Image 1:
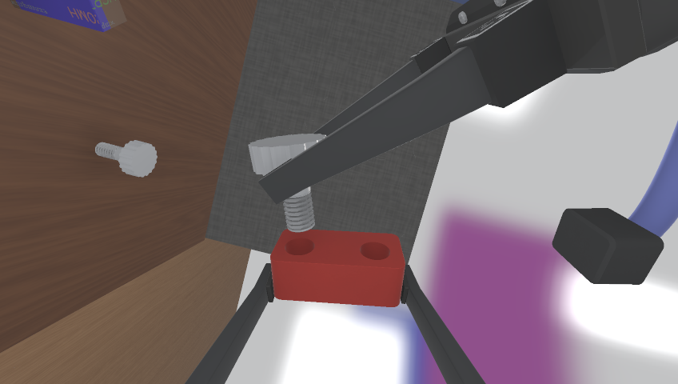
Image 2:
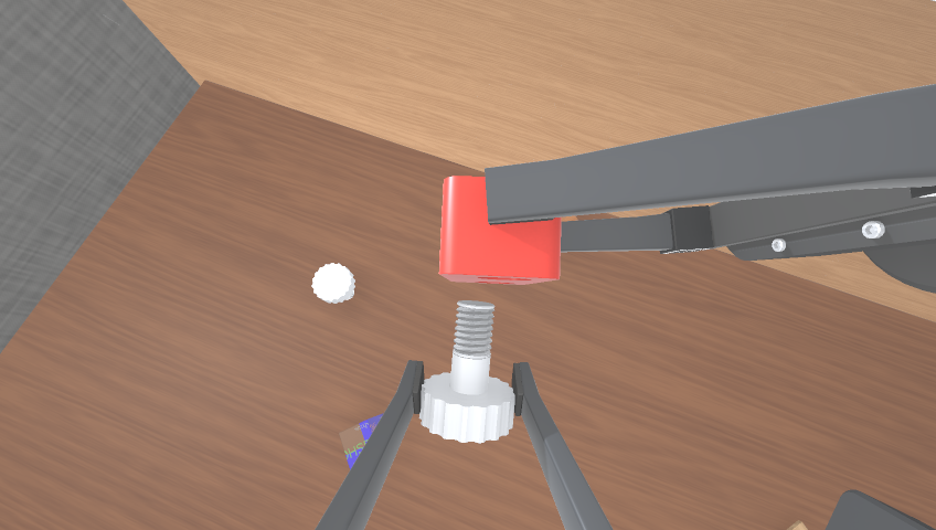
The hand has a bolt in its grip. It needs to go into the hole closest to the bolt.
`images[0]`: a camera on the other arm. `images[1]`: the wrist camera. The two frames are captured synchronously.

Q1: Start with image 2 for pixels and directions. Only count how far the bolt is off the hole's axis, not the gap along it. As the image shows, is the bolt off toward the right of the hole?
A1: No

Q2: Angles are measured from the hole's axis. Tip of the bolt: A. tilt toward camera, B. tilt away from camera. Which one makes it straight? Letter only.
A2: B

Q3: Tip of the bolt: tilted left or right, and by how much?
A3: Right by 2.6°

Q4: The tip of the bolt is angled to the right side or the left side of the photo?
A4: It is angled to the right side.
